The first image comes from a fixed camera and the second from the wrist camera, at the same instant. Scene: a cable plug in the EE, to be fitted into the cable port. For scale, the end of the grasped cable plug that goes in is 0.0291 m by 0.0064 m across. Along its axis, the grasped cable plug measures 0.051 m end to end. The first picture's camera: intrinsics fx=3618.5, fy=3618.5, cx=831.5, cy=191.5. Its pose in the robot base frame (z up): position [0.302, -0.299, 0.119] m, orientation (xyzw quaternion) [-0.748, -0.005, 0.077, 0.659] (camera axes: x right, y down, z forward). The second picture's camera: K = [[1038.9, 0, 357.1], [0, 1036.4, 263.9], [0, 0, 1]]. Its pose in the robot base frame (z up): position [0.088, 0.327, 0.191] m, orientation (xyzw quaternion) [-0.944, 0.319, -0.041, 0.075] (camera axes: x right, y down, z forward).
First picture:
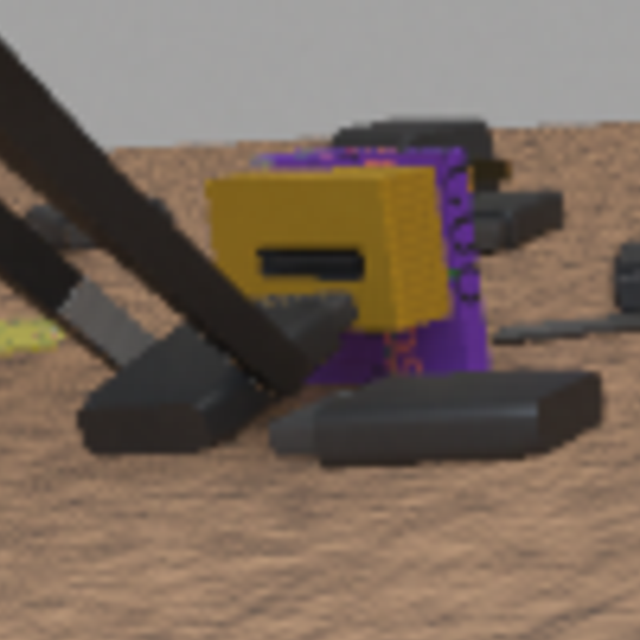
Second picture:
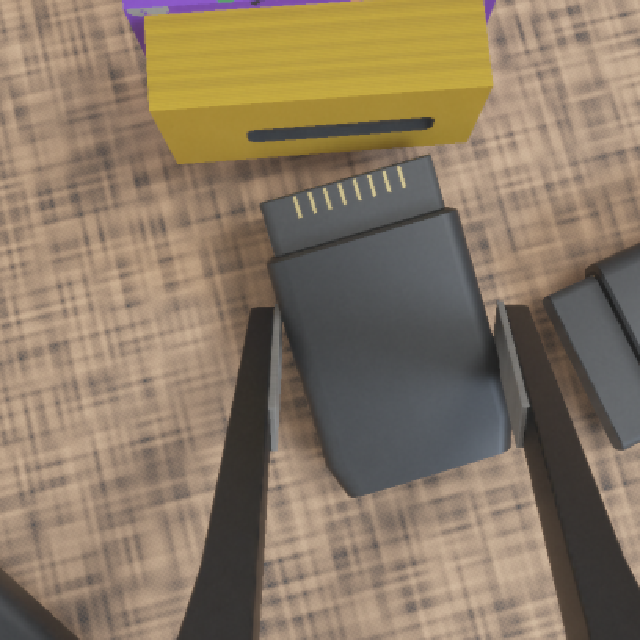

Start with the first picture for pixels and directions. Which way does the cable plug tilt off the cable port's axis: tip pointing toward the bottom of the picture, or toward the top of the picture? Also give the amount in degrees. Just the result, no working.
Up, 16°
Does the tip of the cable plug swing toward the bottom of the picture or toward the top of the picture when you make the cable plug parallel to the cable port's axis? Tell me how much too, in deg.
Down, 16°
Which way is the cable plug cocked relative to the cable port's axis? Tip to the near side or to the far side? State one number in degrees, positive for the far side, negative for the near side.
9
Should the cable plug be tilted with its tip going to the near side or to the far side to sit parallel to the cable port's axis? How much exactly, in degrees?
Near side, 9°
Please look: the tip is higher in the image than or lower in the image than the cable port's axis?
Lower
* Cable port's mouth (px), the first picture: [310, 262]
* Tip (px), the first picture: [293, 309]
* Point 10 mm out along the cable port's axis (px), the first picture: [271, 271]
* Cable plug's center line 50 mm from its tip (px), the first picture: [144, 429]
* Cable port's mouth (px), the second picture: [340, 130]
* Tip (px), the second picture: [344, 178]
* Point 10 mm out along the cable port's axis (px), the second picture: [346, 191]
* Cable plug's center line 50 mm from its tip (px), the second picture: [426, 464]
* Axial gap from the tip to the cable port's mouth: 6 mm
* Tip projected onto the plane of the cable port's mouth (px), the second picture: [341, 144]
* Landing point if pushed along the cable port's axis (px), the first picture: [316, 303]
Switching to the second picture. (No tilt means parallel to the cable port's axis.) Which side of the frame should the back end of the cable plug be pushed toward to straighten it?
Left
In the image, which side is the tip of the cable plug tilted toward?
Left
